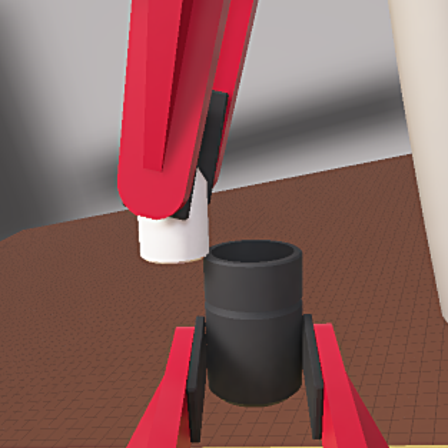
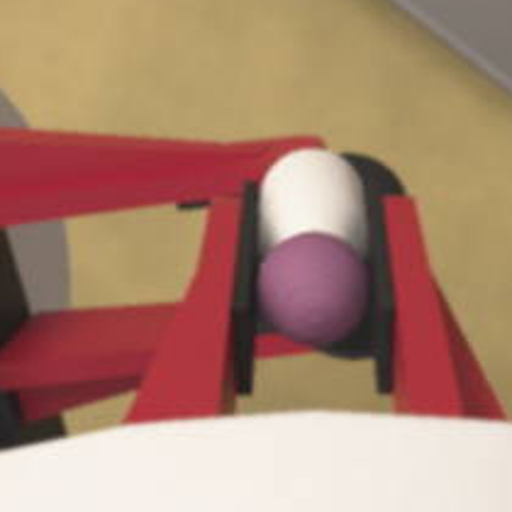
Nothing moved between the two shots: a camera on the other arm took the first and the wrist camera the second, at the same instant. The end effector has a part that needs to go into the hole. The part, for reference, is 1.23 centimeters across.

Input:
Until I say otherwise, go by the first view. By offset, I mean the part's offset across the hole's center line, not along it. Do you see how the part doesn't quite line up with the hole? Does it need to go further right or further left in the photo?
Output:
It needs to go further right.

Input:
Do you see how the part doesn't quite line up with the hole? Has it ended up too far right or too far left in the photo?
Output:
It's ended up too far left.

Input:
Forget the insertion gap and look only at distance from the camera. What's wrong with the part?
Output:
Too close to the camera.
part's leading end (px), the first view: [175, 255]
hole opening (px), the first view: [252, 250]
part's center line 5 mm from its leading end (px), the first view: [174, 228]
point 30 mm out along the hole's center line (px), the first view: [249, 85]
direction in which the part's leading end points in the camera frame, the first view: [0.01, 0.97, 0.23]
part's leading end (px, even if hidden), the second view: [312, 195]
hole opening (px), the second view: [355, 295]
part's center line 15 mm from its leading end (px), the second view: [313, 249]
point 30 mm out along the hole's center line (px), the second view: [369, 444]
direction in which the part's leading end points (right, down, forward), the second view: [0.00, -0.23, 0.97]
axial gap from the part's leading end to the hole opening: 0.1 mm
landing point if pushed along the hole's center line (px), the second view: [312, 195]
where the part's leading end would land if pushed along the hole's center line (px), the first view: [175, 255]
